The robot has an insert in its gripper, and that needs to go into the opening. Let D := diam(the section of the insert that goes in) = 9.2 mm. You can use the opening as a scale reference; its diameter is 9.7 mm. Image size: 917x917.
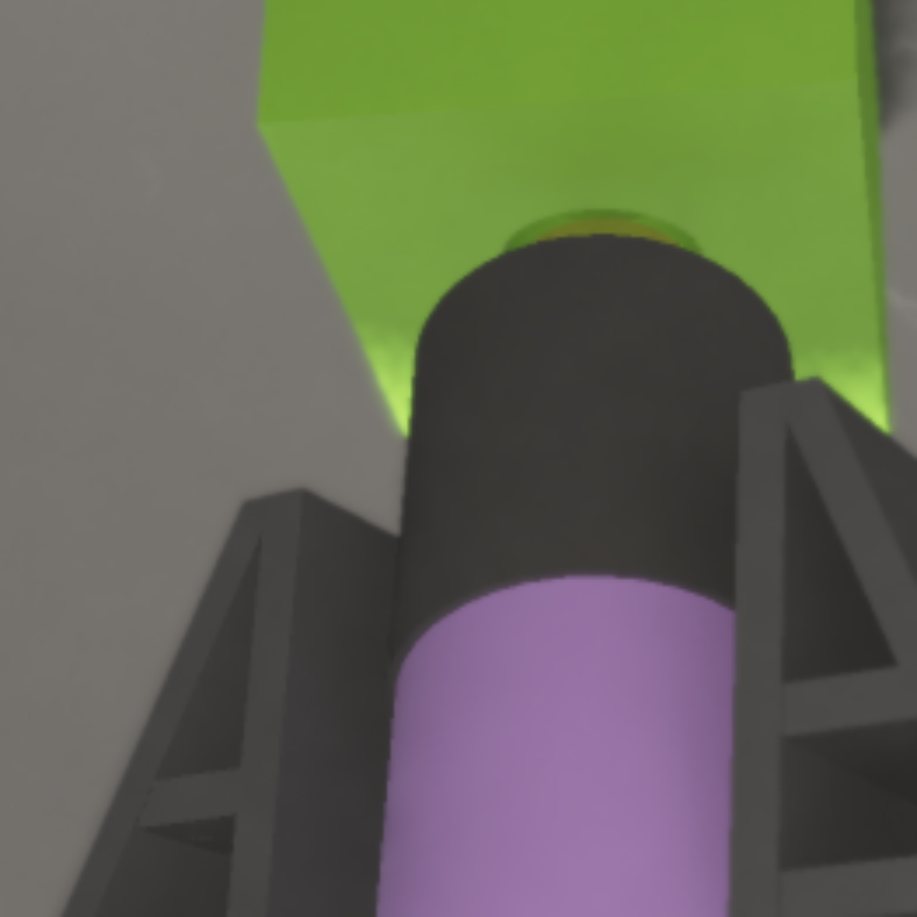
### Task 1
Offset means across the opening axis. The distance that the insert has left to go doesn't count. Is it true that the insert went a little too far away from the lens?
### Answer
No
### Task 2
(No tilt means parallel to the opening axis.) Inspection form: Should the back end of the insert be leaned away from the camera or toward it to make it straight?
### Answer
The back end should be leaned 17° away from the camera.
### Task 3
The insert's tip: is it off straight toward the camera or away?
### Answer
Away, by 17°.
